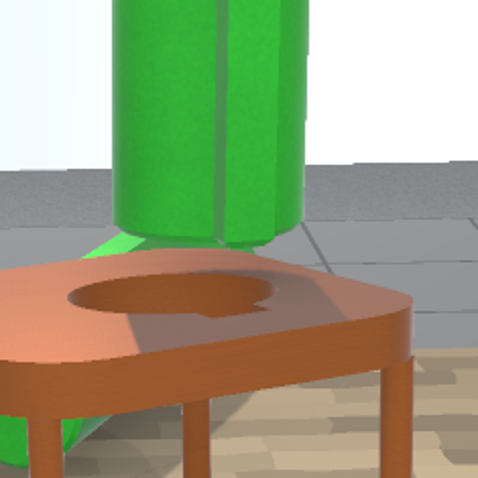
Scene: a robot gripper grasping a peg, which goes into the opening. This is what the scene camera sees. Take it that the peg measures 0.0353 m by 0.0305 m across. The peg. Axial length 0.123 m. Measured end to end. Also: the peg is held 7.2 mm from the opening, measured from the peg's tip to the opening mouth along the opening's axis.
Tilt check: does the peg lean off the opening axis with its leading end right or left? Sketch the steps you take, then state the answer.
Leading end at (207, 226)
30 mm back along its center line: (210, 31)
If it were straight, that would be at (204, 31)
The difference has a component of 5.9 px right
At about 6.49 px/mm, that's 5.9 / 6.49 = 0.9 mm
Its tail end leans asin(0.9 / 30) = 2° that way, so its leading end points left
Final answer: Left
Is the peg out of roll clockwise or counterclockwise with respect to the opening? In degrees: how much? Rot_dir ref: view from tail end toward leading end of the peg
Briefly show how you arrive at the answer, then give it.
Across its leading end, its midline runs from (124, 232) to (289, 220)
Matched to the opening, that would run from (130, 235) to (281, 217)
So it's rolled about 12° clockwise
Final answer: 12° clockwise
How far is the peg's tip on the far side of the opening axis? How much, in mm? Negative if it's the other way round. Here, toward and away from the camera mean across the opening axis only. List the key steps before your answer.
Leading end at (207, 226), opening at (171, 292)
Gap along the axis ≈ 7.2 mm
Pushed straight in, it lands at (208, 271)
Its miss has a component of 19.9 px away from the camera
Scale that way ≈ 1.19 px/mm
Offset = 19.9 / 1.19 = 16.7 mm
Final answer: 16.7
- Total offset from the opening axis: 17.7 mm
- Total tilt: 2°
